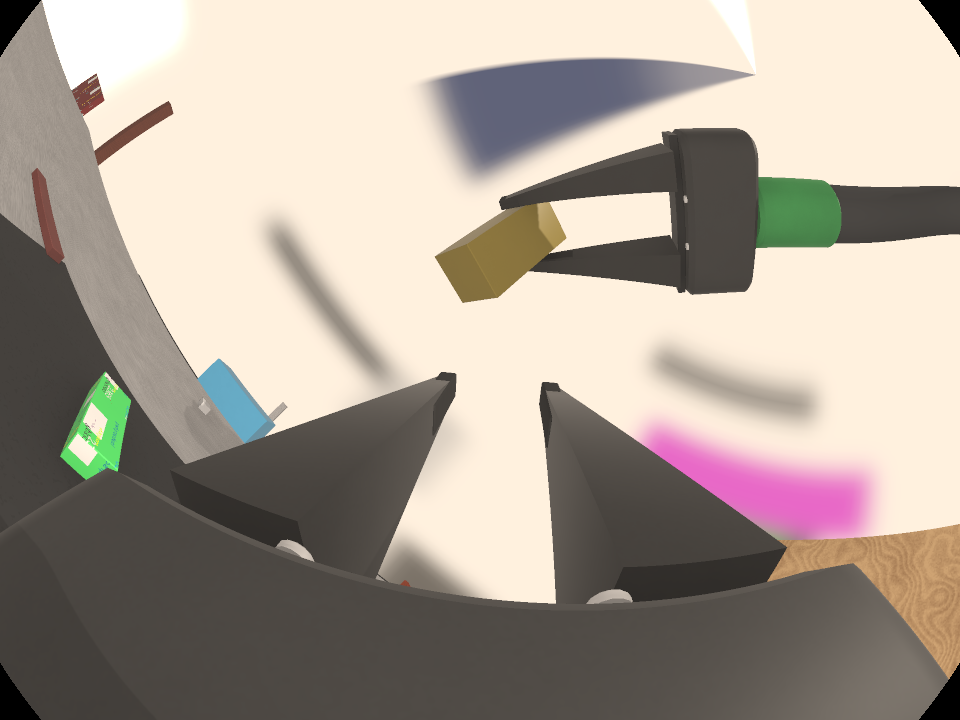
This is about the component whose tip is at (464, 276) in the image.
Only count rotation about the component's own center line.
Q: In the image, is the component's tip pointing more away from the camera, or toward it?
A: Toward

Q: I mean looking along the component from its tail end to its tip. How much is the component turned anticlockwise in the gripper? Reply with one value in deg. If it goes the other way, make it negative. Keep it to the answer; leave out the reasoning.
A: -15.9

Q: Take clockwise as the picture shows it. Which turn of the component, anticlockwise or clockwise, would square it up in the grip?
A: Clockwise

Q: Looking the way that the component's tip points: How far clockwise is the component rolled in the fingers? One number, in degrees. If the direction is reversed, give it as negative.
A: 15.9
